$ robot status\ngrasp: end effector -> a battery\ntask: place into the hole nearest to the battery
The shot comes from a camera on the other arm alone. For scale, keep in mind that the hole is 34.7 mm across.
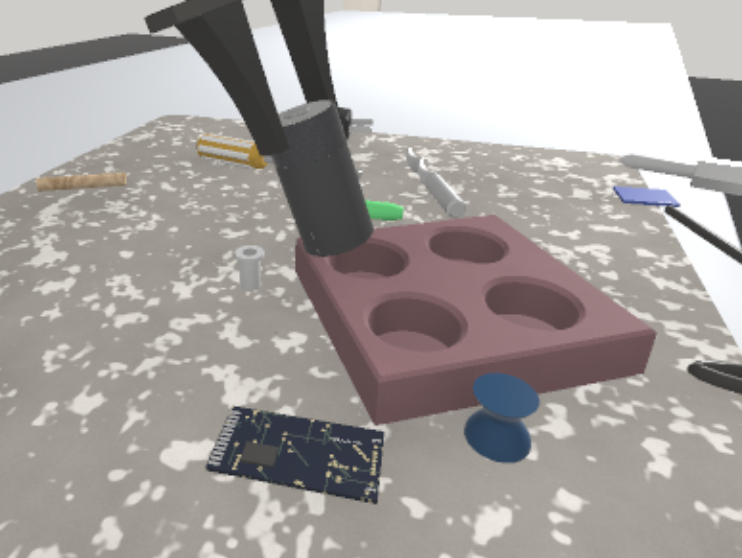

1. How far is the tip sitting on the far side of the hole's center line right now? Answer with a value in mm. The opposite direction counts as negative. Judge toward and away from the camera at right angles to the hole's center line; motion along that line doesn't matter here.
4

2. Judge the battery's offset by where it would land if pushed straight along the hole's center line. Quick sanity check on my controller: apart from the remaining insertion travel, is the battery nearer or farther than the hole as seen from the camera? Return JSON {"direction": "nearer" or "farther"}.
{"direction": "farther"}

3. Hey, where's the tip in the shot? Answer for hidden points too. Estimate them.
x=338, y=238

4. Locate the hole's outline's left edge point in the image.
x=328, y=254

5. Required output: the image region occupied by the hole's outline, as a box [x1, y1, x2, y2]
[328, 239, 405, 276]

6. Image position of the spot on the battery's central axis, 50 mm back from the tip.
x=305, y=137

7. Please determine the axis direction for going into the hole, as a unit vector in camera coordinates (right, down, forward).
[0.01, 0.91, 0.42]

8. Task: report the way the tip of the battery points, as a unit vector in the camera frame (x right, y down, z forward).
[0.33, 0.88, 0.36]

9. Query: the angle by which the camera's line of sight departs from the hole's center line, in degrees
61 degrees

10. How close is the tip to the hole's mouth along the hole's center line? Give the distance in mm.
7 mm

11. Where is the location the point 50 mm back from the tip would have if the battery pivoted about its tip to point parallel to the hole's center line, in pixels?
x=342, y=133

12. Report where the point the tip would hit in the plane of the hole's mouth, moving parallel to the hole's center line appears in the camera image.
x=338, y=250
